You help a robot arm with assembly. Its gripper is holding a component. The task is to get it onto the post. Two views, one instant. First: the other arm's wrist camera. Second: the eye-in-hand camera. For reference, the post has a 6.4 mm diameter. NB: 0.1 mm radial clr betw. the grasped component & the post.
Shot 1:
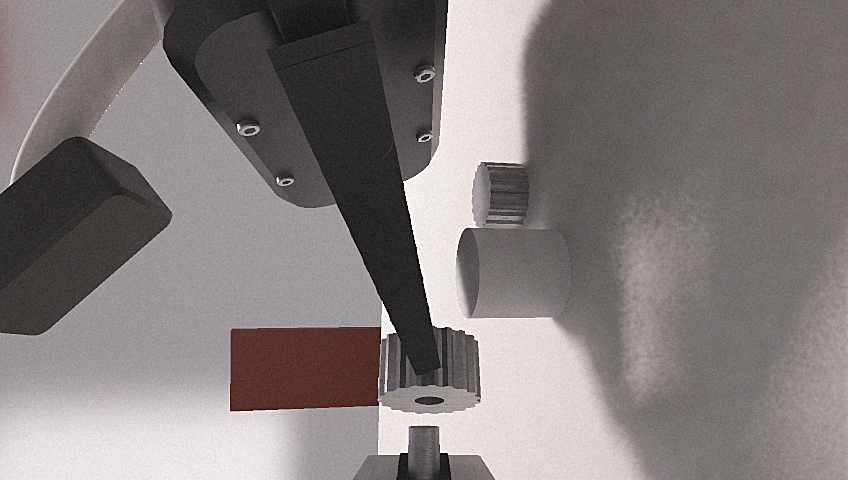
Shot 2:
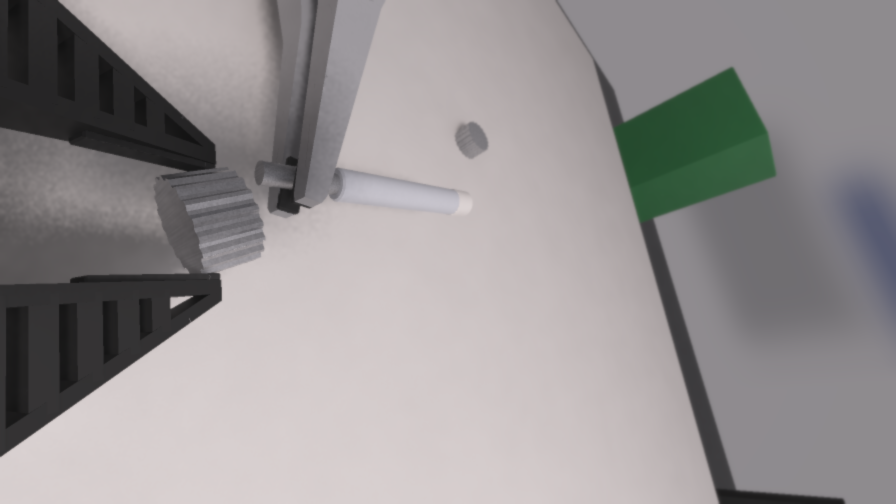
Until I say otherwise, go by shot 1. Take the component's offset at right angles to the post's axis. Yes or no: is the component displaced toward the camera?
No
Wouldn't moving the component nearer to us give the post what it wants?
Yes
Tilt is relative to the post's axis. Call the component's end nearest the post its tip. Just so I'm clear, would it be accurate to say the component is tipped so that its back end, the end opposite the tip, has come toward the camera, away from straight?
No
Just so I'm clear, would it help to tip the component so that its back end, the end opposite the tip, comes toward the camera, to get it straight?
Yes
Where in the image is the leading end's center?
[429, 400]
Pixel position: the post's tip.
[423, 426]
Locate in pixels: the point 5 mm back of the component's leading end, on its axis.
[429, 379]
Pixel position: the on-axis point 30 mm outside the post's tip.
[423, 281]
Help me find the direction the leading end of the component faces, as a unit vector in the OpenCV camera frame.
[0.00, 0.85, -0.53]
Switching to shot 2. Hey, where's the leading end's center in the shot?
[239, 214]
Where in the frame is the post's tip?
[259, 172]
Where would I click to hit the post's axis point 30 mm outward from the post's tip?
[97, 148]
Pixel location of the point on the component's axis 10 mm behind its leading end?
[194, 225]
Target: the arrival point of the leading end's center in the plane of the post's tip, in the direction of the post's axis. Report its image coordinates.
[259, 216]
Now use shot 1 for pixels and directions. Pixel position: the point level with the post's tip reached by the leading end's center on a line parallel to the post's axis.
[429, 422]
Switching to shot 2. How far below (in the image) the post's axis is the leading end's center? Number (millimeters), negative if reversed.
11.0
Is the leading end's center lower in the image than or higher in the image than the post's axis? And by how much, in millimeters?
11.0 mm lower
